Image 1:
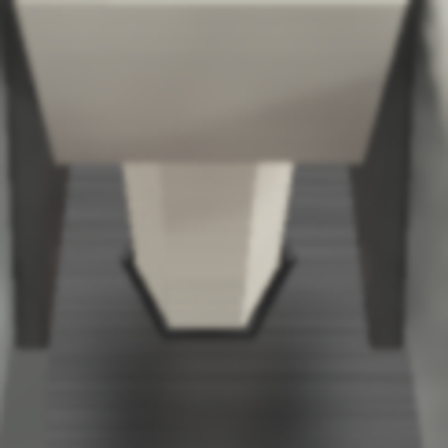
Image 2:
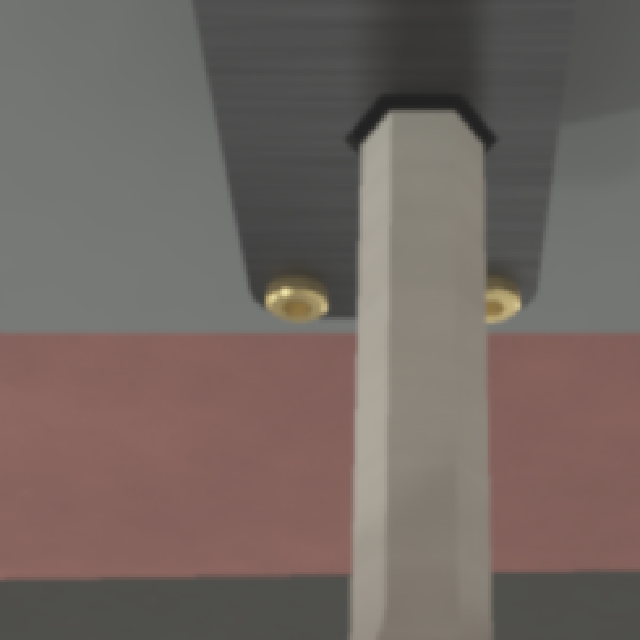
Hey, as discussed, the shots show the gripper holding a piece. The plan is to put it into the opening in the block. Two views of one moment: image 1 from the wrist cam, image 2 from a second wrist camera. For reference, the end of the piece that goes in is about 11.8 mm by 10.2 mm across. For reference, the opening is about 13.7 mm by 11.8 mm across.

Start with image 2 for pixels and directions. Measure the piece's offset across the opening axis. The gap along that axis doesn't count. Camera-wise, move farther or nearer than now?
Farther

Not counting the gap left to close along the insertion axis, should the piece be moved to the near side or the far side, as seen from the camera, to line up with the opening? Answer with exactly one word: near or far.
far

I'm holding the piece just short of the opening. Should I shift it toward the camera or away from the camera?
I should shift it away from the camera.
